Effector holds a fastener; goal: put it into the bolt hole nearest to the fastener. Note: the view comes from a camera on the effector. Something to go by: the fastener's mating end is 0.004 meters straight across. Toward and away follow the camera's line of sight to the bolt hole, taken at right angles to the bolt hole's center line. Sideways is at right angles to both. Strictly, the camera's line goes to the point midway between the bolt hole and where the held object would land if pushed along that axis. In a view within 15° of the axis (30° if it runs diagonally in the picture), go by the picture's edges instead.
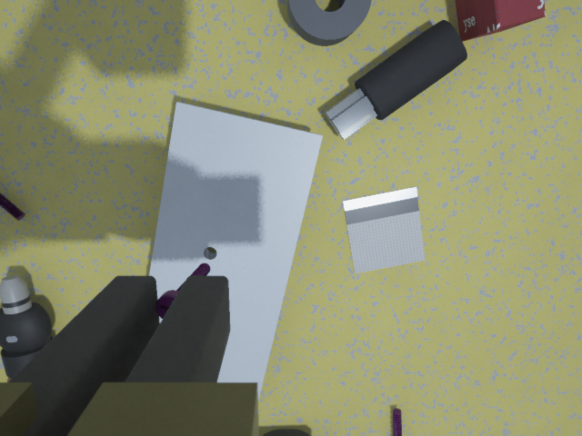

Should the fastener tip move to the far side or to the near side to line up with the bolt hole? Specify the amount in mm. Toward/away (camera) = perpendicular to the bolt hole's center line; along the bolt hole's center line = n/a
1.9 mm to the far side
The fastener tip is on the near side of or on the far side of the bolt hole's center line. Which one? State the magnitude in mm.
1.9 mm to the near side
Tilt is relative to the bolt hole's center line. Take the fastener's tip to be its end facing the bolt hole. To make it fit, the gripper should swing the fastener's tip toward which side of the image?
Left
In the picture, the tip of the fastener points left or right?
right
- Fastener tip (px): (204, 268)
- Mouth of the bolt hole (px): (210, 253)
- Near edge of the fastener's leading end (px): (207, 263)
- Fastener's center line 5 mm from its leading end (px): (200, 273)
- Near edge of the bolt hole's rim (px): (212, 247)
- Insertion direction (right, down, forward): [-0.03, -0.25, 0.97]
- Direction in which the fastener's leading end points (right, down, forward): [0.10, -0.22, 0.97]
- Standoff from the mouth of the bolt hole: 19.3 mm
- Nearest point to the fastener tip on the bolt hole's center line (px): (201, 273)
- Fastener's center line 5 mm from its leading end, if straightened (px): (202, 274)
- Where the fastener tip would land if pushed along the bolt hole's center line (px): (213, 249)
